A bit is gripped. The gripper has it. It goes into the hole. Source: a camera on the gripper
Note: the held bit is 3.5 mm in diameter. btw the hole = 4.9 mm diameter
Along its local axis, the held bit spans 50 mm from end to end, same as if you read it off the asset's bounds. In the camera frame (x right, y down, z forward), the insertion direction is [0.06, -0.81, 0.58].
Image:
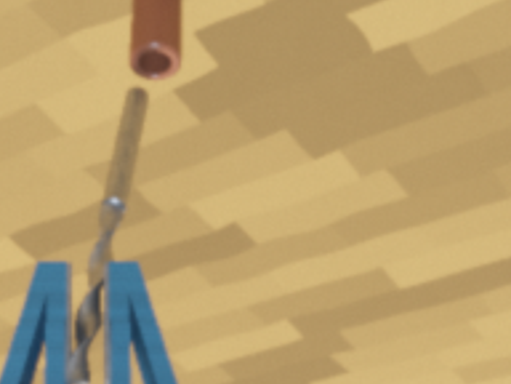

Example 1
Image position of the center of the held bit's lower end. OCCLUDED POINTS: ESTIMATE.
(138, 93)
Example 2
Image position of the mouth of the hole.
(154, 64)
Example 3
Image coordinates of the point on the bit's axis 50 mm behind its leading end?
(75, 381)
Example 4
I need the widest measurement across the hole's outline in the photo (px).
33 px
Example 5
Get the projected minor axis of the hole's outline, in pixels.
23 px
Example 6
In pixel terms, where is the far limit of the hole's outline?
(154, 75)
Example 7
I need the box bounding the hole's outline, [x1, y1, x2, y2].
[138, 52, 171, 75]
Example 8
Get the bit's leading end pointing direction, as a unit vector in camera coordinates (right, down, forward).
[0.18, -0.77, 0.62]
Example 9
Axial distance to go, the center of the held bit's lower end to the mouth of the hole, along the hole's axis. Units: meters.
0.0029 m
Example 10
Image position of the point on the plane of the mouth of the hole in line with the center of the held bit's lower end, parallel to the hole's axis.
(138, 79)
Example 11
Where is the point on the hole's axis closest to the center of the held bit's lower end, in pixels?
(154, 78)
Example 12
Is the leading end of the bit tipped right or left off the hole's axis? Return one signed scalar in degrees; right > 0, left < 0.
7
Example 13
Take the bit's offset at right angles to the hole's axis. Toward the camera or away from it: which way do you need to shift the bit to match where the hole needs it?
Toward
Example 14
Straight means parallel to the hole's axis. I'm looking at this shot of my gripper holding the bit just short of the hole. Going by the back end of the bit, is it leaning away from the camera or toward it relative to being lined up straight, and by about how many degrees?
Toward the camera, 3°
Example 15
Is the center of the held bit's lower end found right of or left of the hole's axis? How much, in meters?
Left, 0.0023 m
